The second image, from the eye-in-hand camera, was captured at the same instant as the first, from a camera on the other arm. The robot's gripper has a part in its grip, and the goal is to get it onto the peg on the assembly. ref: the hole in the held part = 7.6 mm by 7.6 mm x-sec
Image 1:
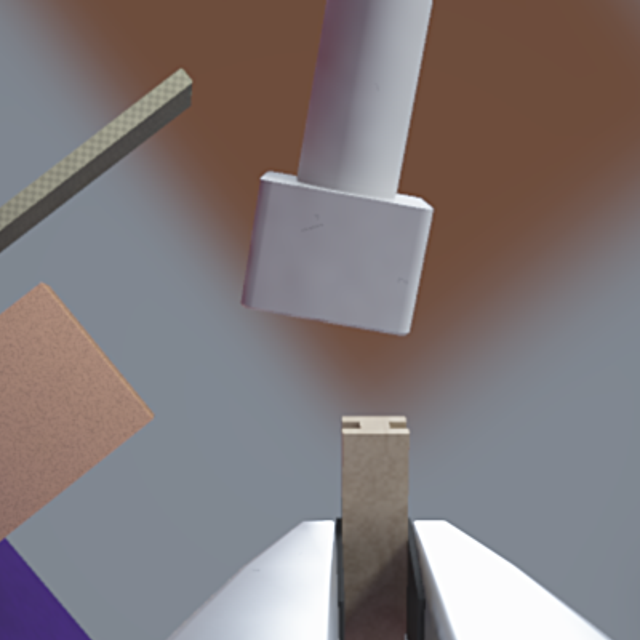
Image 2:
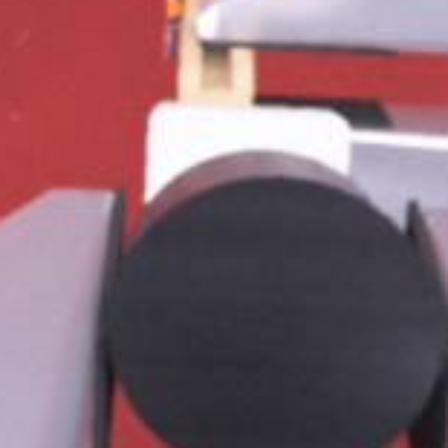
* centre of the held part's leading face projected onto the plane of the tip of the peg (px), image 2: [239, 162]
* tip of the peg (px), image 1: [374, 425]
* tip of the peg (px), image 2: [214, 106]
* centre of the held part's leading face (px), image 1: [324, 308]
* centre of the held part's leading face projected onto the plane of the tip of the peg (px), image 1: [324, 431]
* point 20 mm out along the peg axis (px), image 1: [376, 241]
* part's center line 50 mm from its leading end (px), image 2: [259, 266]

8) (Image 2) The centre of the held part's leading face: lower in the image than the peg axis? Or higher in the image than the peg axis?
lower
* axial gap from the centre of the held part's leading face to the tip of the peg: 13 mm
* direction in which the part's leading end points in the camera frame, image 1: [-0.17, 0.96, 0.22]
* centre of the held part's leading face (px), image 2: [242, 198]
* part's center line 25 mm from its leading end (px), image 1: [368, 63]
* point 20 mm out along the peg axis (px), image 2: [215, 156]

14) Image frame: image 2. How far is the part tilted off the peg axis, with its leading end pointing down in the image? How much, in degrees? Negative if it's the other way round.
+10

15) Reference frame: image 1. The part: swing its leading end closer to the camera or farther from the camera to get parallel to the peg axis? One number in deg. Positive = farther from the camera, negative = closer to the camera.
0
